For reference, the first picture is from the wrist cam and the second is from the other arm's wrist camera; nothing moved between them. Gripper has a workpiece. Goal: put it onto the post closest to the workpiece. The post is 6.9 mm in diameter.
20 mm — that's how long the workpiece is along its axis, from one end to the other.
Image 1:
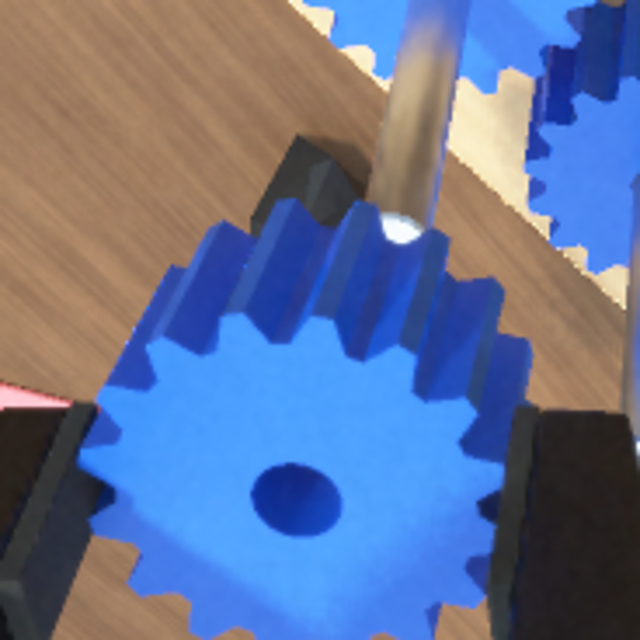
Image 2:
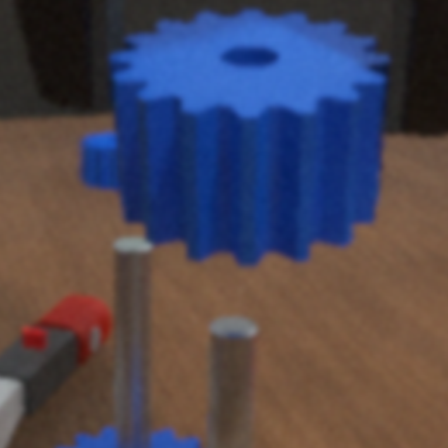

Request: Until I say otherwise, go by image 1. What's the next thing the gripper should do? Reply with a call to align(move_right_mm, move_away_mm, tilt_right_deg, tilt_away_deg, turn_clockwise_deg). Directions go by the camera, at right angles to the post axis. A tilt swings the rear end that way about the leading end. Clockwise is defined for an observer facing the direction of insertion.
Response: align(2.3, 2.0, 4, 14, 0)
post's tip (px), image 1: (393, 243)
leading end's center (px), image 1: (341, 373)
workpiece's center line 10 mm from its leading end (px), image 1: (319, 435)
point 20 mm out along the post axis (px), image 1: (364, 394)
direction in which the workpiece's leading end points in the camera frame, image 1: [0.02, -0.54, 0.84]
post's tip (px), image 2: (234, 324)
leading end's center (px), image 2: (249, 194)
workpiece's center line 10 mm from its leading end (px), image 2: (249, 126)
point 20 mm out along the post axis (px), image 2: (239, 187)
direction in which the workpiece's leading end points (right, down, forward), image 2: [-0.04, 0.82, 0.57]
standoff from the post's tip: 19.9 mm
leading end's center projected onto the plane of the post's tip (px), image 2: (243, 333)
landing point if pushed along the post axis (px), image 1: (372, 223)
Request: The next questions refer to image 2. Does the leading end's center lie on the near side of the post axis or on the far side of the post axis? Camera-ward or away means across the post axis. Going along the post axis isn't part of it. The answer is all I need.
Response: near side
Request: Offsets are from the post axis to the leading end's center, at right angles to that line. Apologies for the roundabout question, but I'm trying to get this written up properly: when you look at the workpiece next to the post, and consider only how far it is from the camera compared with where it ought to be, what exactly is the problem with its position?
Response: It's too close to the camera
